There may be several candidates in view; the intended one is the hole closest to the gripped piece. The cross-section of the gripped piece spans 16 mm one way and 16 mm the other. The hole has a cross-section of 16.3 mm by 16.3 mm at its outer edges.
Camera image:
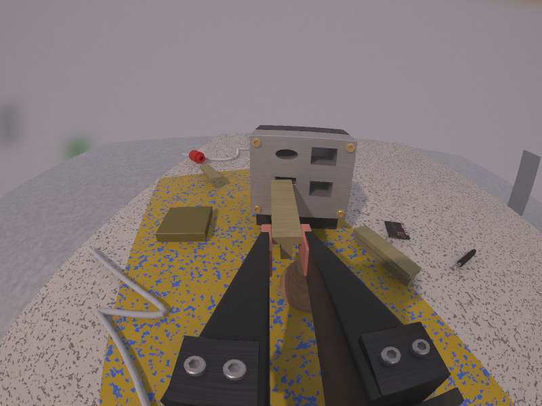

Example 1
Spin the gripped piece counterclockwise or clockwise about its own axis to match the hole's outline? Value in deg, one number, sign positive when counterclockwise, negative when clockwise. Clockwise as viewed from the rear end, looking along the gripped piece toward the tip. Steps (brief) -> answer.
Across its tip, its midline runs from (270, 188) to (291, 188)
Matched to the hole, that would run from (270, 188) to (290, 188)
So it's rolled about 1° counterclockwise
Answer: -1
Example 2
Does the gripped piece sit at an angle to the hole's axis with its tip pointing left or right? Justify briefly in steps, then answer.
Tip at (280, 188)
50 mm back along its center line: (284, 225)
If it were straight, that would be at (275, 220)
The difference has a component of 9.3 px right
At about 1.65 px/mm, that's 9.3 / 1.65 = 5.6 mm
Its rear end leans asin(5.6 / 50) = 6° that way, so its tip points left
Answer: Left
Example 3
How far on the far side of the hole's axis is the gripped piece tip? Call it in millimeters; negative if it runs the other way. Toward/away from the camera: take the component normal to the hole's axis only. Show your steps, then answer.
Tip at (280, 188), hole at (285, 187)
Gap along the axis ≈ 1.8 mm
Pushed straight in, it lands at (281, 187)
Its miss has a component of 1.2 px away from the camera
Scale that way ≈ 1.15 px/mm
Offset = 1.2 / 1.15 = 1.0 mm
Answer: 1.0
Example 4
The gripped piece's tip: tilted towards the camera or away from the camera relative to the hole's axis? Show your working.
If it were straight, the gripped piece would be seen about 23° from end-on
It's seen about 27° from end-on
Its rear end leans 27 - 23 = 4° away from the camera, so its tip points towards the camera
Answer: Towards
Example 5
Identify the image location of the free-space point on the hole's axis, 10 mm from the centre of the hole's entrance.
(284, 192)
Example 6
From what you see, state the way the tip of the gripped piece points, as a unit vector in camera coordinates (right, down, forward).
[-0.01, -0.51, 0.86]
